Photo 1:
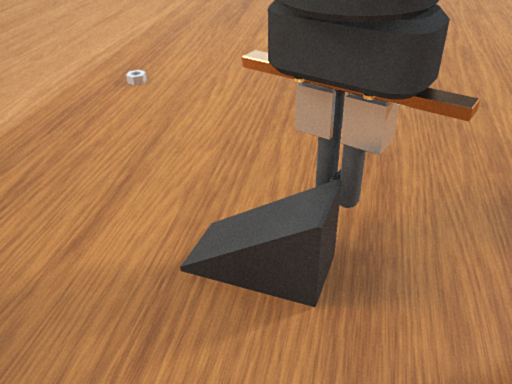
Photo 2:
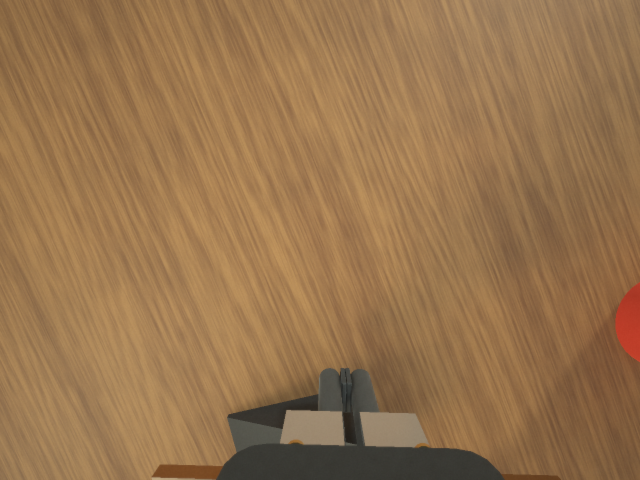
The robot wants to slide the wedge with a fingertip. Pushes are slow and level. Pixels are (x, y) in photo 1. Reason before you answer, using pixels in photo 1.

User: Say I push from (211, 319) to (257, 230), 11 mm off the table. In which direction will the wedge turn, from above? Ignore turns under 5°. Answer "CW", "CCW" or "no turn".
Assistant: Center of mass: (277, 243)
Looking along the push, its line passes 15 mm left of the center of mass.
Pushing on the left turns it clockwise.
Answer: CW
